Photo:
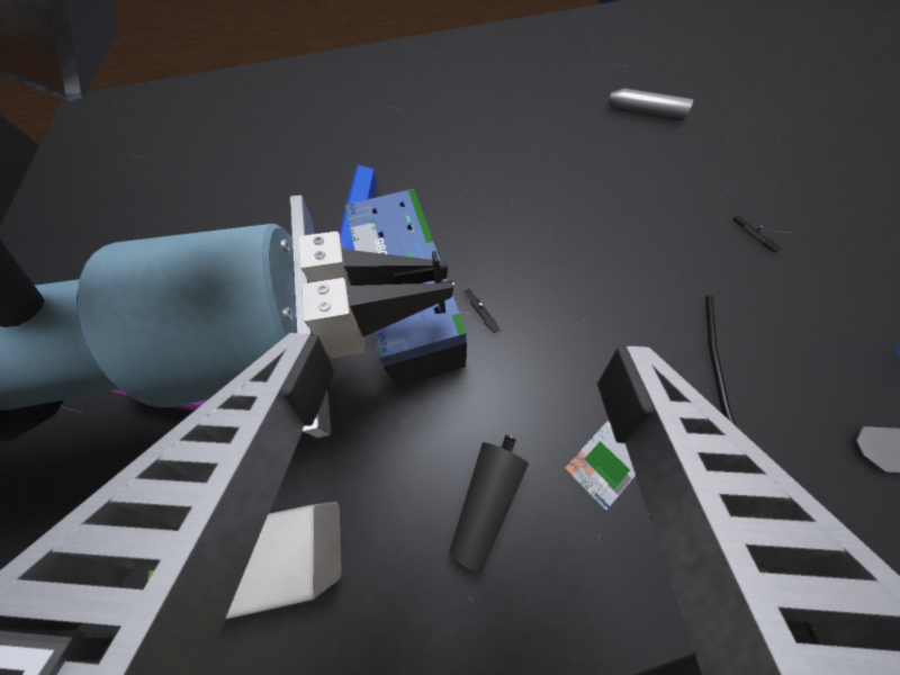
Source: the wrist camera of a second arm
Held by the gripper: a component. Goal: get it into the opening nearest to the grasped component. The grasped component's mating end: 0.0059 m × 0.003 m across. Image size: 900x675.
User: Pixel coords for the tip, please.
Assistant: (442, 309)
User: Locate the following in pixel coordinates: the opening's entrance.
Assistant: (436, 310)
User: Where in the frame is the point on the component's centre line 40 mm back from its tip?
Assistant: (436, 265)
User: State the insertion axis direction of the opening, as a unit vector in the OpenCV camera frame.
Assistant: [0.03, 0.43, 0.90]
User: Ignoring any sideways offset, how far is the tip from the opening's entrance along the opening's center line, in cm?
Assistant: 1.6 cm
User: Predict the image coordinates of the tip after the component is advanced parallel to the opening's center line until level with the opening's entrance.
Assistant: (443, 323)
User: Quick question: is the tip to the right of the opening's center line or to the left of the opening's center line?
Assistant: Right
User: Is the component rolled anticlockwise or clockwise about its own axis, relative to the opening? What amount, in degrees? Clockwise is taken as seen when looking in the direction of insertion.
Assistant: Hard to tell from this view: somewhere between 7° clockwise and 26° anticlockwise. I'd look again from closer, or from another side.
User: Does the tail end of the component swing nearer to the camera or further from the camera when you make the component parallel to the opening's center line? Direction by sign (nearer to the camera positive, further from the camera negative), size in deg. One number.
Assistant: 0
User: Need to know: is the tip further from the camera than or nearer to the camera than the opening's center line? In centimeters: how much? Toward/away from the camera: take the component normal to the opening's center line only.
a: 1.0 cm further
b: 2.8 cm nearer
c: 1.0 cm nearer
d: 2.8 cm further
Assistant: c
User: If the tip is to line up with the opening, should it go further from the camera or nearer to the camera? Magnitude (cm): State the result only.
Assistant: Further, 1.0 cm
